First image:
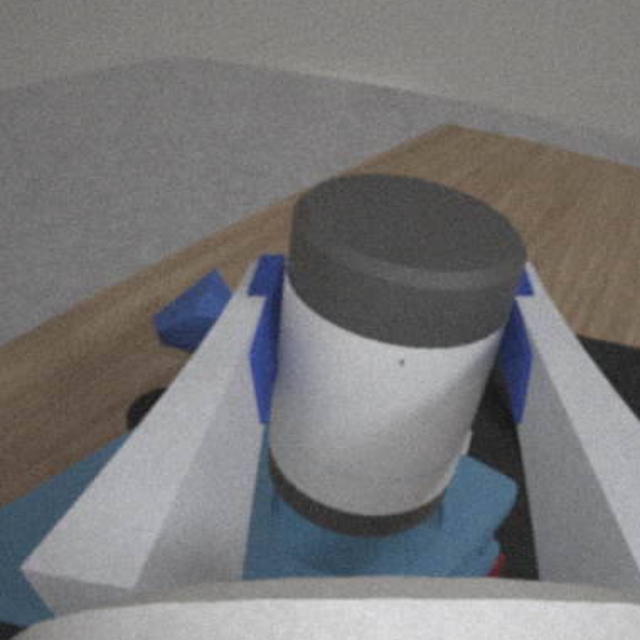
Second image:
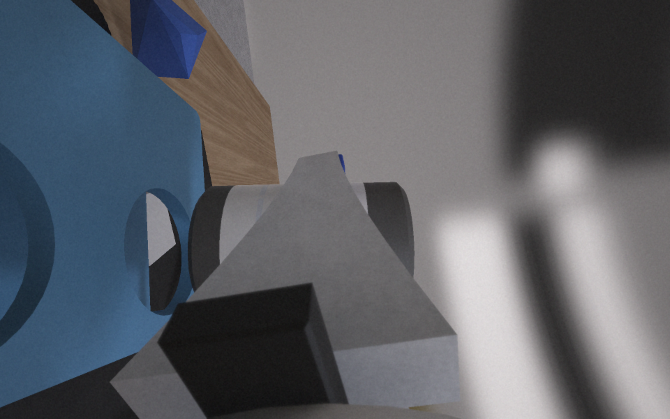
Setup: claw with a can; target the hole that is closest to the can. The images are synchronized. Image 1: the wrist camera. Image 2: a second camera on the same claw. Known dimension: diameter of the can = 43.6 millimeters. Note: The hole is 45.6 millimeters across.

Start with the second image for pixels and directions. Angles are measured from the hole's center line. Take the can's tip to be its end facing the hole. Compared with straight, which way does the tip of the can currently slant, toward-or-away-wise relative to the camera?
Toward the camera

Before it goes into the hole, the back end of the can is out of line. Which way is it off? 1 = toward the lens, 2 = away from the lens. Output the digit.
2

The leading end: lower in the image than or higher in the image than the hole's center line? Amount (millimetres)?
lower, 1 mm

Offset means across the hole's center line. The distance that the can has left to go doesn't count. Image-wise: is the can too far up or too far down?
Too far down

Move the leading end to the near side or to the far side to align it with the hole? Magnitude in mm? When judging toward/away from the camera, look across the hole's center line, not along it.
far side, 2 mm

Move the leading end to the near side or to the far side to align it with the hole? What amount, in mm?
far side, 2 mm

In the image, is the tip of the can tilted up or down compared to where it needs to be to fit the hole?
up
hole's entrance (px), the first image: (357, 506)
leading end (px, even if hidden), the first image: (357, 469)
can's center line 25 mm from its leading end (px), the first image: (374, 393)
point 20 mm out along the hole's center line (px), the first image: (358, 456)
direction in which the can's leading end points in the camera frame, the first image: [-0.18, 0.87, 0.47]
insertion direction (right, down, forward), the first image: [-0.05, 0.87, 0.48]
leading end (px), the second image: (210, 247)
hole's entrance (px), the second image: (166, 250)
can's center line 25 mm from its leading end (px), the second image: (281, 246)
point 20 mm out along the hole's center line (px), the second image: (220, 243)
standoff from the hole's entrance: 17 mm
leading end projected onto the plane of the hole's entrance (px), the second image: (164, 253)
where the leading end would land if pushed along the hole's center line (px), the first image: (356, 512)
